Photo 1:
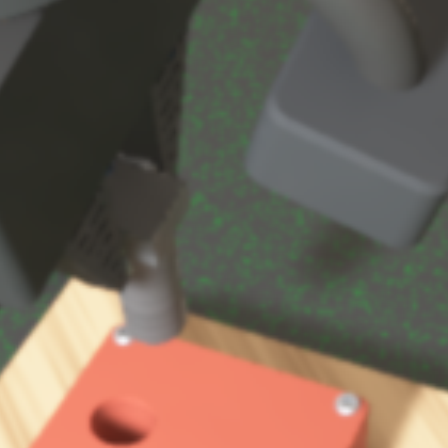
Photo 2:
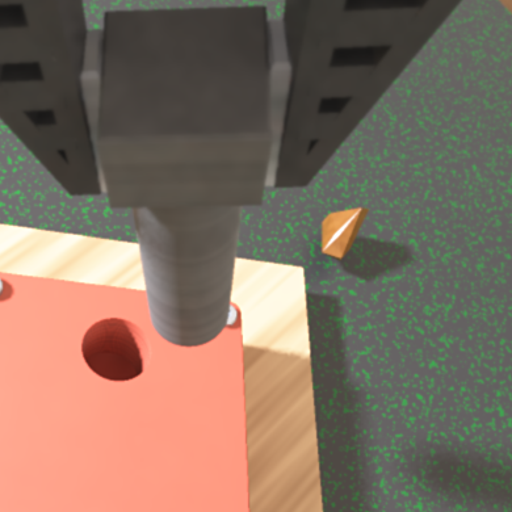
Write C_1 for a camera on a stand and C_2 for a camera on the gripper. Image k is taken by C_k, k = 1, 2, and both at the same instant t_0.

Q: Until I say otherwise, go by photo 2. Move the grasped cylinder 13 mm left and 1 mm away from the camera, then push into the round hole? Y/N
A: No. Swing the grasped cylinder's back end 14 degrees right and 7 degrees away from the camera, pivoting on its leading end. Then make that move, and push it straight in.
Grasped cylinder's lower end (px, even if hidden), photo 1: [156, 320]
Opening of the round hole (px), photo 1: [122, 421]
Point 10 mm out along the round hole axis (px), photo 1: [121, 395]
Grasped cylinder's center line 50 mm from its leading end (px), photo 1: [135, 210]
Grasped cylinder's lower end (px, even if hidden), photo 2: [189, 313]
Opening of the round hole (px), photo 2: [116, 349]
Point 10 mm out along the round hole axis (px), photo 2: [122, 330]
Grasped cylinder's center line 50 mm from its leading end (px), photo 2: [185, 107]
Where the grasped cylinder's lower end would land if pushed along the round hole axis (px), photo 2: [161, 371]
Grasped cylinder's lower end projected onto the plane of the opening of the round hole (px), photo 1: [158, 397]
